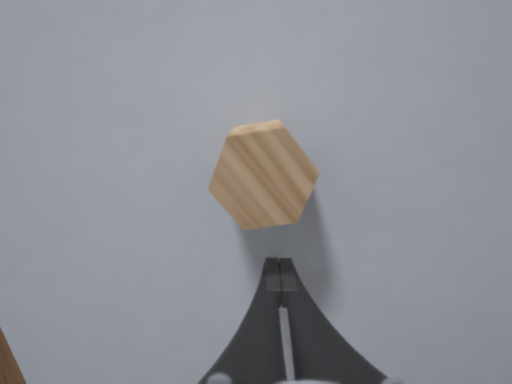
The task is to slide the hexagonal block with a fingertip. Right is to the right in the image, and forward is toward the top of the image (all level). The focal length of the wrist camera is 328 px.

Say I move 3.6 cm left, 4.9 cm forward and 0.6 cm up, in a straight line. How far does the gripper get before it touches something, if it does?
About 3.4 cm

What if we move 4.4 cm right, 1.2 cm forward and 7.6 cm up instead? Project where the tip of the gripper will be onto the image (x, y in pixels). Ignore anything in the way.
(482, 381)

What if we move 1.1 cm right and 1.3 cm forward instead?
(303, 239)

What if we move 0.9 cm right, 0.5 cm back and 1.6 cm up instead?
(301, 293)

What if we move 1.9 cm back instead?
(277, 300)
